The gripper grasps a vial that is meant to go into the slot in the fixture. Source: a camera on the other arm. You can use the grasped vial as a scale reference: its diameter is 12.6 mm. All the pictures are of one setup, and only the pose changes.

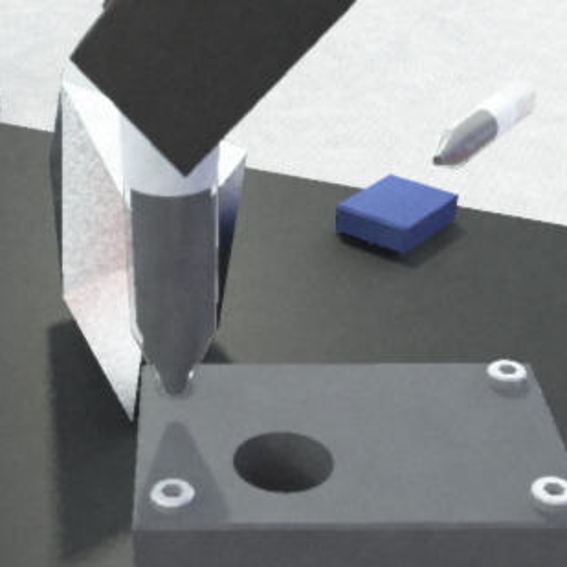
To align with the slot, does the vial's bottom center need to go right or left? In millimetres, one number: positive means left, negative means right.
-16.6
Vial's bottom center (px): (174, 394)

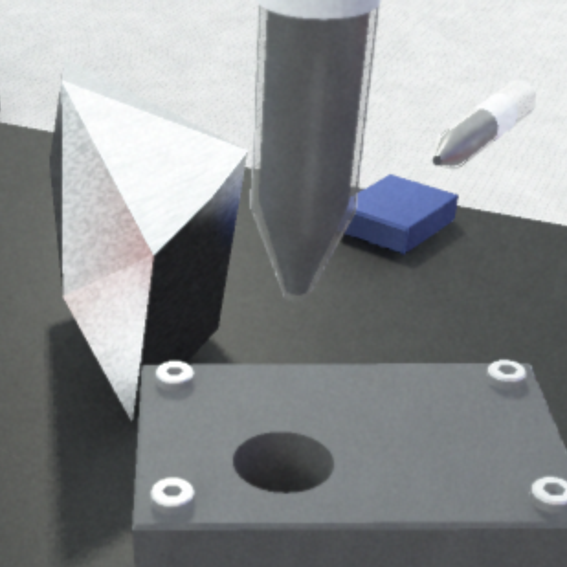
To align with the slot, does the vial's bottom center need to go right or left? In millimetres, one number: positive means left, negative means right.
0.0
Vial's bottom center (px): (296, 295)
